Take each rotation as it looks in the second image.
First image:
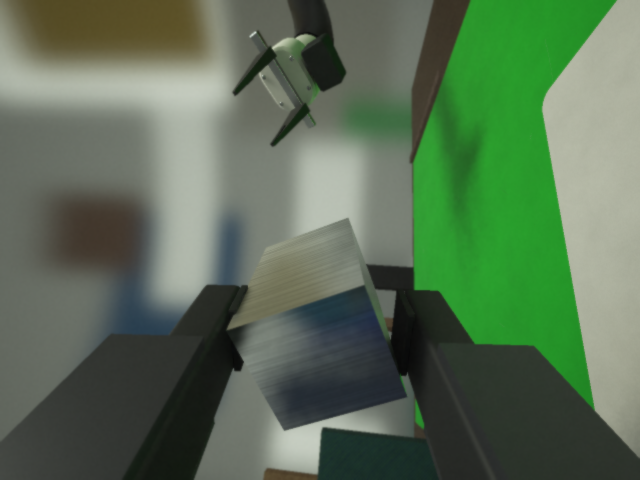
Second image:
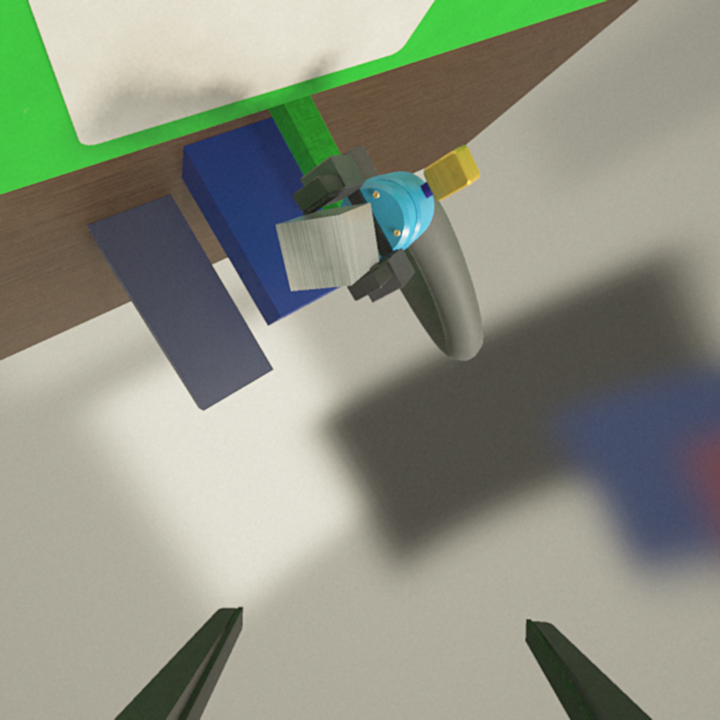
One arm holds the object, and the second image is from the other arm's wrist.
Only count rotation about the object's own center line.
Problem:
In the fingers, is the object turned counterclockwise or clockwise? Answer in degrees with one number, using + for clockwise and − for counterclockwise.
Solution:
22
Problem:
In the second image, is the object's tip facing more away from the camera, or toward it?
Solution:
Toward
